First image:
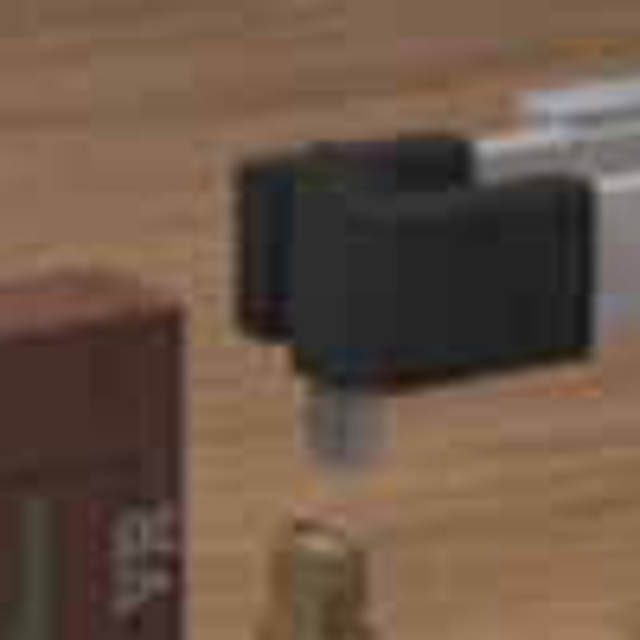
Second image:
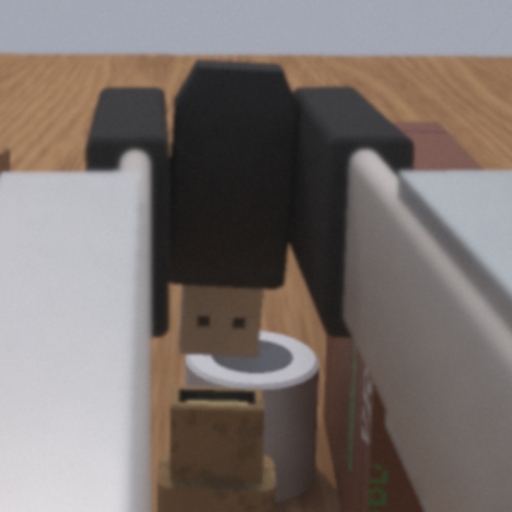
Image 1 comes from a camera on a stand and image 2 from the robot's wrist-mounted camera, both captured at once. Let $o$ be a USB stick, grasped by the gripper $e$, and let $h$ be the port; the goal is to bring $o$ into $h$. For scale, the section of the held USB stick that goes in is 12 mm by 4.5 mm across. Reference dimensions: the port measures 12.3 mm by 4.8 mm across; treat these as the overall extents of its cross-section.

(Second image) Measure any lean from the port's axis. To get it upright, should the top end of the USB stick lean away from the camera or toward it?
away
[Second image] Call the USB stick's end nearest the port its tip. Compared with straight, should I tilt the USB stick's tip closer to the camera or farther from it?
Closer to the camera.
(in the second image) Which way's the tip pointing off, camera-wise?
Away from the camera.
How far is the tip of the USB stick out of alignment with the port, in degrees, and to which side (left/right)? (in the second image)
3 degrees, left
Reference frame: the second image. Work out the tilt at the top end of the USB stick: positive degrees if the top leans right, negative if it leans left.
+3°
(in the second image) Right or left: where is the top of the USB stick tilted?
right
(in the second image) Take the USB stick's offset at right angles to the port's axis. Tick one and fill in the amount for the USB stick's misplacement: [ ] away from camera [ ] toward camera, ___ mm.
Toward camera, 4 mm
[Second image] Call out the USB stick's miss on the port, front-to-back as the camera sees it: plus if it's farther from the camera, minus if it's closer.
-4 mm
